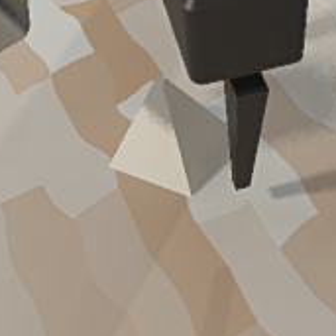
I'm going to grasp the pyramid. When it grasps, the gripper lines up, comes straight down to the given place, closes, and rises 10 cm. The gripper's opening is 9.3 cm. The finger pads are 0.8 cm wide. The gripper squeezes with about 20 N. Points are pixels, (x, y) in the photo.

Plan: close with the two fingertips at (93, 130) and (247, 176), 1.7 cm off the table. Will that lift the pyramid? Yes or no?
Yes
